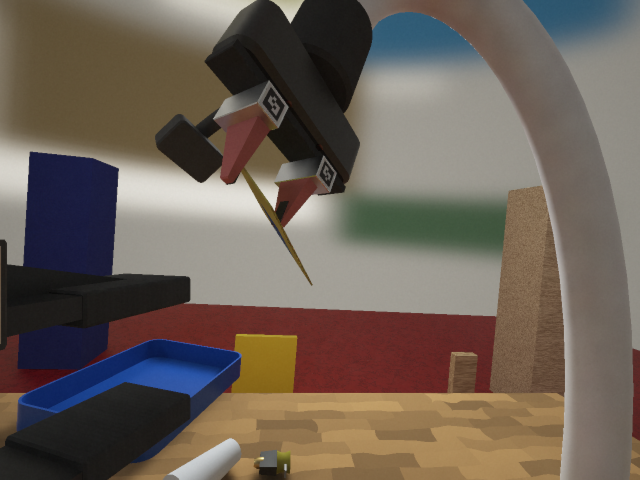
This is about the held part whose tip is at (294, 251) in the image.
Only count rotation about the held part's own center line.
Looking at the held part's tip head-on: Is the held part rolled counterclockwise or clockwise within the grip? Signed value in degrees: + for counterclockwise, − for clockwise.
-16.1
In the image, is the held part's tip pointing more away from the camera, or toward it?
toward
